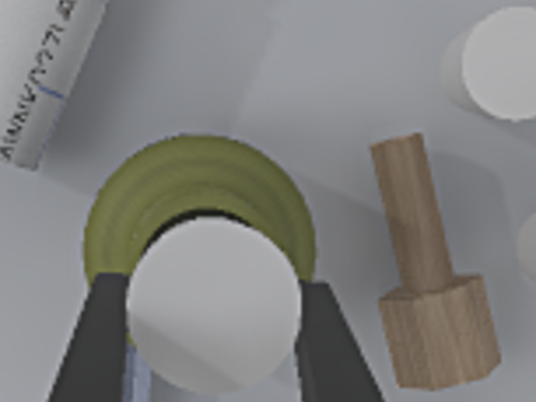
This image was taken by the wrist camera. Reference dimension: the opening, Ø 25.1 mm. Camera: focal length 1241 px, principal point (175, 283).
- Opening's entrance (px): (205, 275)
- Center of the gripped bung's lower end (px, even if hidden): (207, 280)
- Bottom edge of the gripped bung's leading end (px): (207, 341)
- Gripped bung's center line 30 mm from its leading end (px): (213, 303)
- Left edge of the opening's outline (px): (137, 275)
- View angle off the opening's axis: 6.7°
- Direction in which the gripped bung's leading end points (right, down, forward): [0.00, -0.12, 0.99]
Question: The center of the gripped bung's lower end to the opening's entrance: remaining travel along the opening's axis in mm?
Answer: Unclear when looking along the axis: probably 1 to 25 mm. A look from the side would settle it.
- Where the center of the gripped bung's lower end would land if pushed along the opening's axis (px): (206, 276)
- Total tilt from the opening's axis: 0.1°
